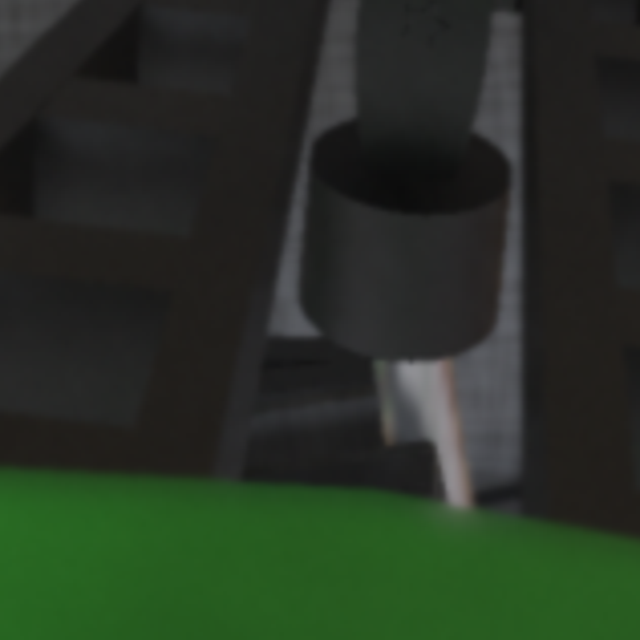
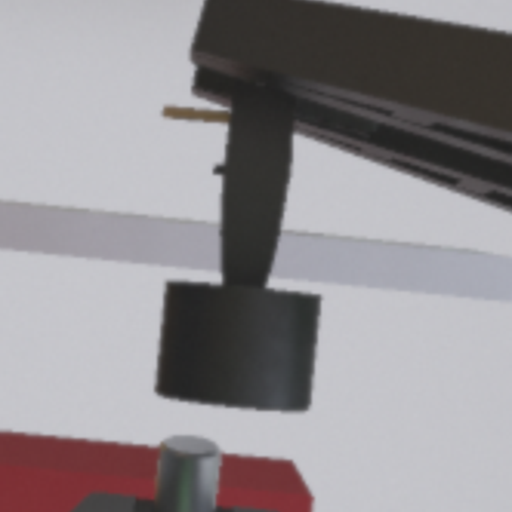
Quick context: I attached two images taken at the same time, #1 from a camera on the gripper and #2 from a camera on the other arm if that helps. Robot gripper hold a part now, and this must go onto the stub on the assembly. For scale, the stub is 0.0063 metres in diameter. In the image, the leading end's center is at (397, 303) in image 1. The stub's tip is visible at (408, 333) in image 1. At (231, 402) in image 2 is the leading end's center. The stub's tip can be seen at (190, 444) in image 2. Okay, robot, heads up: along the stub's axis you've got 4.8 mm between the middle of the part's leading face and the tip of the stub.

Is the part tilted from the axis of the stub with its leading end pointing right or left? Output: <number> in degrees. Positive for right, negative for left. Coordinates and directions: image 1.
-13
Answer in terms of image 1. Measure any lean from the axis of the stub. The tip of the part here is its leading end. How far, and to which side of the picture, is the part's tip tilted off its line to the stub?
13° to the left
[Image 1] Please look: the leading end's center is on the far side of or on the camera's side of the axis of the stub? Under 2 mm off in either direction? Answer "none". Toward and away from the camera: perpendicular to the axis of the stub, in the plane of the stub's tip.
camera's side
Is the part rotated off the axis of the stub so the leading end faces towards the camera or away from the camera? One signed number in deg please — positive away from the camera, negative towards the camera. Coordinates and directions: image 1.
2
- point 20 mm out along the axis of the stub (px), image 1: (371, 94)
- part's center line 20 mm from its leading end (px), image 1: (420, 56)
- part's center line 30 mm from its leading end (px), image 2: (262, 104)
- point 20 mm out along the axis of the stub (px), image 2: (210, 250)
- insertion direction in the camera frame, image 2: [-0.09, 0.96, 0.25]
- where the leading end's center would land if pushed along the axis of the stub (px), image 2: (226, 447)
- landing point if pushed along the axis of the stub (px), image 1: (406, 361)
